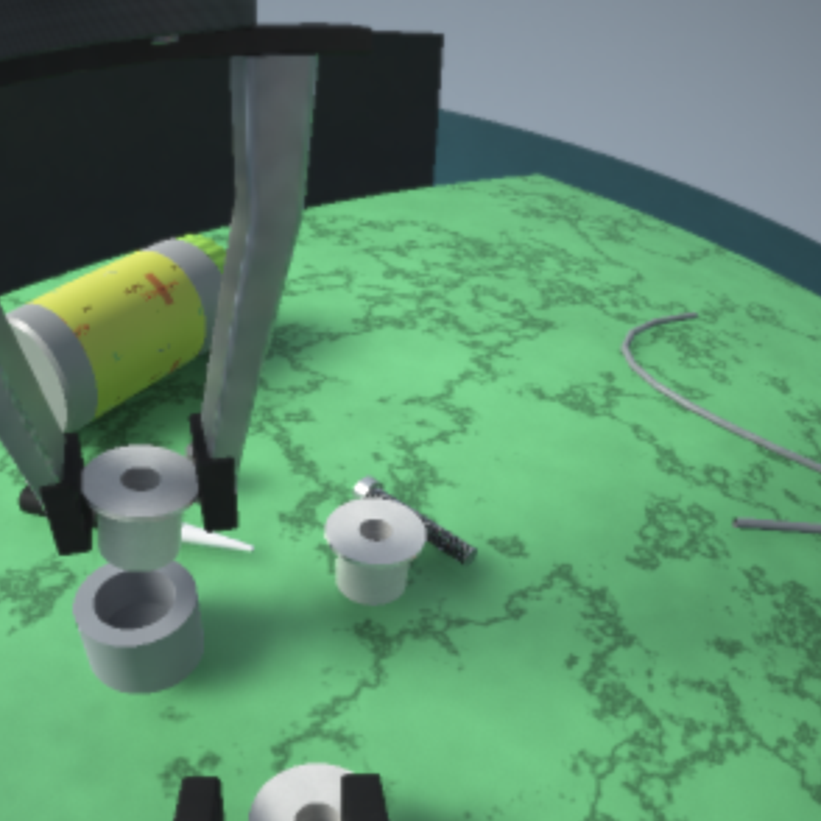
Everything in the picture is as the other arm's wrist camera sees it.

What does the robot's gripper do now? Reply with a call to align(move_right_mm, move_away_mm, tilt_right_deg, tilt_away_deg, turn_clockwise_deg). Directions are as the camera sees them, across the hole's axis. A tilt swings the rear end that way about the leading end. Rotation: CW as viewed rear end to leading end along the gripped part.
align(-5.1, -4.7, -9, 1, 0)
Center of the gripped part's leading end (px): (139, 543)
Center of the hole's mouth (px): (134, 597)
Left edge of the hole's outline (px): (93, 607)
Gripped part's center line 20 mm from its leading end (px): (140, 488)
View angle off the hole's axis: 45°
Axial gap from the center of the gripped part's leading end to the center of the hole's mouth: 17.2 mm
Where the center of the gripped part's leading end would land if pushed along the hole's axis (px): (148, 583)
